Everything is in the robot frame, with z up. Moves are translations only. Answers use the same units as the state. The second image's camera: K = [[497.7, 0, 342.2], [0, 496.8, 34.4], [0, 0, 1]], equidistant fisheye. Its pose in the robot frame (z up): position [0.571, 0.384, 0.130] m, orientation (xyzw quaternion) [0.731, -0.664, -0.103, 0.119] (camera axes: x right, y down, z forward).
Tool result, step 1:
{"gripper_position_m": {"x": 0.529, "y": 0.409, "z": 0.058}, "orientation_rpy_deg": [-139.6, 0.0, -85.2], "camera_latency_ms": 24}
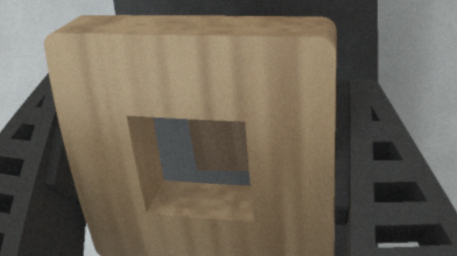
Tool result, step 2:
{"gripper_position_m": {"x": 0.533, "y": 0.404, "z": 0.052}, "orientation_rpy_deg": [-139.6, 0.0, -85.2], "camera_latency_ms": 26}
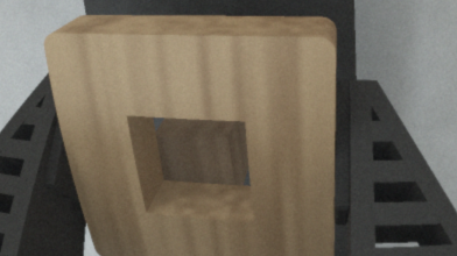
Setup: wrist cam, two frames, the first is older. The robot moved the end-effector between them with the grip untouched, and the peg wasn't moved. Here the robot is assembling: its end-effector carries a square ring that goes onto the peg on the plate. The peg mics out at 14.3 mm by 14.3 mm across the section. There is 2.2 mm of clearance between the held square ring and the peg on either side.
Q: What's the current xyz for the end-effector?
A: {"x": 0.533, "y": 0.404, "z": 0.052}
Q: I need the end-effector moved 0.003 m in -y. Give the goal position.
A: {"x": 0.533, "y": 0.401, "z": 0.052}
